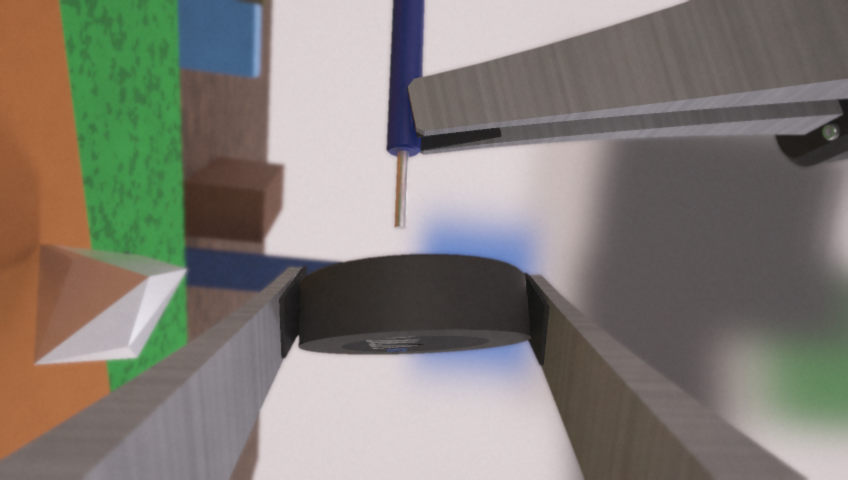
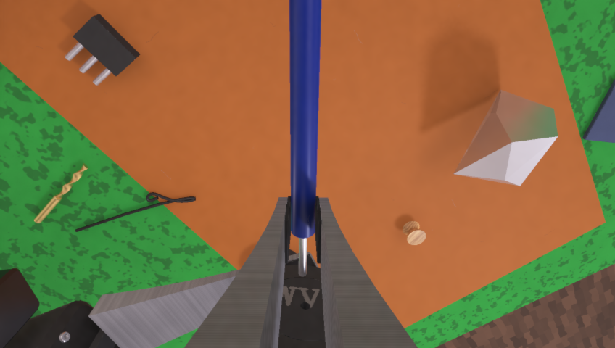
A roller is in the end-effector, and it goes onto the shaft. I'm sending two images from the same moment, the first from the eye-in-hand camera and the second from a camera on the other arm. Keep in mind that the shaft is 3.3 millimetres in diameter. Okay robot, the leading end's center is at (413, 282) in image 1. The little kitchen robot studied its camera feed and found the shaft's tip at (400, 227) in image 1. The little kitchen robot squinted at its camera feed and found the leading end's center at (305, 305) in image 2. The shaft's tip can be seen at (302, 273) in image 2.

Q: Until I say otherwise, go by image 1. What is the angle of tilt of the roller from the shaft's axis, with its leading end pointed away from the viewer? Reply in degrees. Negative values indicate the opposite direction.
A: 6
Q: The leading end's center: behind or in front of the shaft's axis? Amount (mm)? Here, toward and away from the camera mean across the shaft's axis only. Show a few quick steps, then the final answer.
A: Image 1: leading end at (413, 282), shaft at (400, 227)
Image 2: leading end at (305, 305), shaft at (302, 273)
Let g be the gap along the axis, d the offset away from image 1's camera, and s the offset to the right in image 1
s ≈ 3.8 mm
In image 1 it looks 13.8 mm out along the axis: 0.98 g + 0.21 d = 13.8
In image 2 it looks 1.3 mm across the axis (right is positive): 1.0 d + 0.02 s = 1.3
Solving: g = 13.8 mm, d = 1.2 mm
=> behind, 1.2 mm
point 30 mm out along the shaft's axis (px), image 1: (396, 345)
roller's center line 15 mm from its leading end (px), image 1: (415, 341)
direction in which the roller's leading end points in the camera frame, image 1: [-0.04, -0.96, 0.29]
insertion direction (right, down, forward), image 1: [0.03, -0.98, 0.19]
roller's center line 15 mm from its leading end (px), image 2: (301, 332)
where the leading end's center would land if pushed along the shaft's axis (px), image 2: (305, 280)
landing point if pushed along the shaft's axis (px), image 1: (414, 229)
